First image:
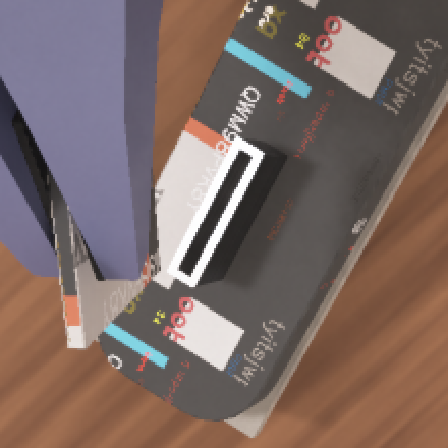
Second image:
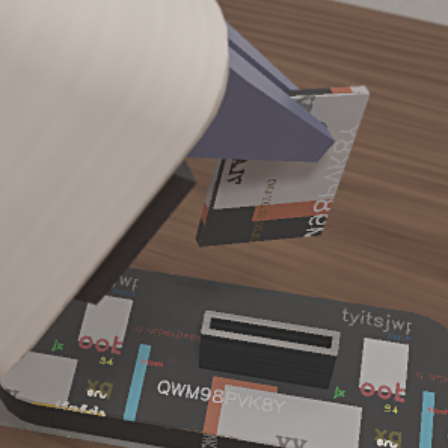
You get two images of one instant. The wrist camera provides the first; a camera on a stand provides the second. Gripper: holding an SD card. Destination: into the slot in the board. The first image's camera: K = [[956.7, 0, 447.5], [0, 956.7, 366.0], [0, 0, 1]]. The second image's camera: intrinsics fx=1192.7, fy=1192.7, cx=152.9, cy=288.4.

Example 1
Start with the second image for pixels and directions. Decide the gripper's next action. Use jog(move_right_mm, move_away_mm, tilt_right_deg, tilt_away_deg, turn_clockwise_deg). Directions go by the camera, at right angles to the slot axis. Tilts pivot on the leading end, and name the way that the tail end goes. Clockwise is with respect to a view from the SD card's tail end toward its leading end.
jog(4.8, -0.1, -7, -13, 27)
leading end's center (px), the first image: x=147, y=190
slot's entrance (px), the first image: x=214, y=213
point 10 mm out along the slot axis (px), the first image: x=191, y=215
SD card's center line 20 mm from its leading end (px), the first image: x=100, y=225
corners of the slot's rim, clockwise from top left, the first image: x=239, y=147, x=253, y=156, x=190, y=277, x=176, y=269
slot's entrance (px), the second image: x=270, y=332
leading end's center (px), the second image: x=258, y=238
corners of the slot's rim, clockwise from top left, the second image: x=211, y=317, x=332, y=336, x=331, y=348, x=208, y=328
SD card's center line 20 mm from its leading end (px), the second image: x=285, y=150
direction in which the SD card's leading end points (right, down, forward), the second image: [-0.16, 0.71, 0.69]
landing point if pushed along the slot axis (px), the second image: x=246, y=329
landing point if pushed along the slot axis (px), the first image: x=226, y=189
